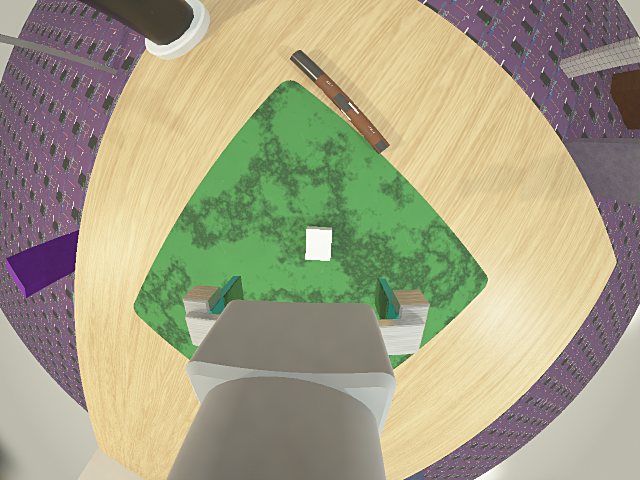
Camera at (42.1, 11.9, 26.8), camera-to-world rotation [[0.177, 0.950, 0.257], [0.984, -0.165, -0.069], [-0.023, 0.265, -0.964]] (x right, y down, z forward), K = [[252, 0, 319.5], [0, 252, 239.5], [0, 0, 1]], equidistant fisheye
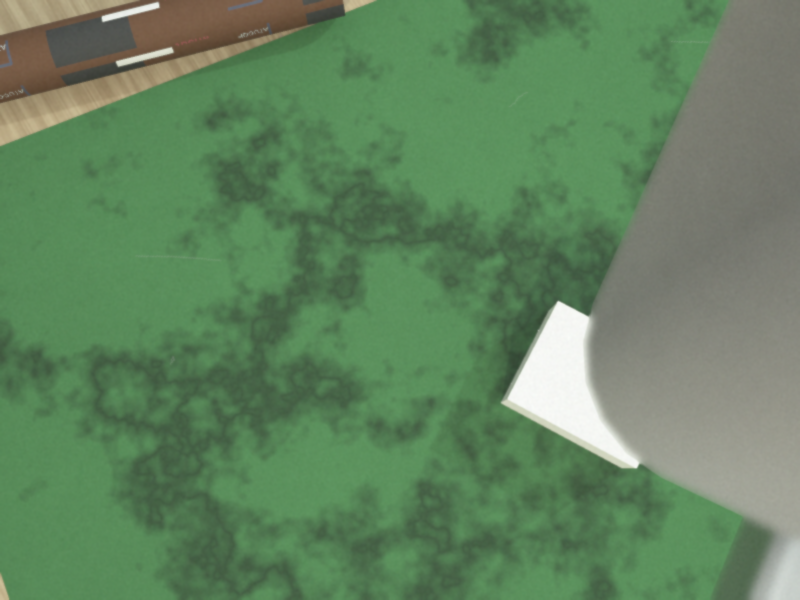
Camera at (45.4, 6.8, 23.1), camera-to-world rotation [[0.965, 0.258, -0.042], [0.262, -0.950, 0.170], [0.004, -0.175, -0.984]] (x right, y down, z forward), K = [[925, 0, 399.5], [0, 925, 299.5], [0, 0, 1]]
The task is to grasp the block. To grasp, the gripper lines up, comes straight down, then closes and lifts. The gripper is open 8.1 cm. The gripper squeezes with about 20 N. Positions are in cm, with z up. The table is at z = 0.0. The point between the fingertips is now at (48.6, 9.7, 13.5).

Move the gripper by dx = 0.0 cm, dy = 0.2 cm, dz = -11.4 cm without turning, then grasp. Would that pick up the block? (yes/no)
no

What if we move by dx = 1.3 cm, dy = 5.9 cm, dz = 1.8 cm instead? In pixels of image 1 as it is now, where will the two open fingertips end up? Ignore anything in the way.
(342, 309) and (475, 303)

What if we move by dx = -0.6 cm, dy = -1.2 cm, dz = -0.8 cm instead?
(227, 276) and (353, 279)

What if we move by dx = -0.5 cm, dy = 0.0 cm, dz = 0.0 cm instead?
(240, 281) and (374, 284)

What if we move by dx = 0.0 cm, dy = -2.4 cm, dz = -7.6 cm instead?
(243, 254) and (333, 256)
